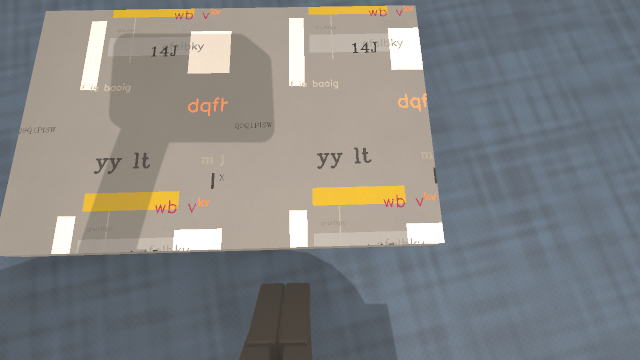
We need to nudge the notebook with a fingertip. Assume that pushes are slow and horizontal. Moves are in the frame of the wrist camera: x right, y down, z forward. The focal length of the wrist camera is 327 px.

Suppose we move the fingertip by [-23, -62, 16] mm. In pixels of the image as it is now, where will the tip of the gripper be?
[229, 131]

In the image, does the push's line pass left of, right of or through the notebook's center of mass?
Through it

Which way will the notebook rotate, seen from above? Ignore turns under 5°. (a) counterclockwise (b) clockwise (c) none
c
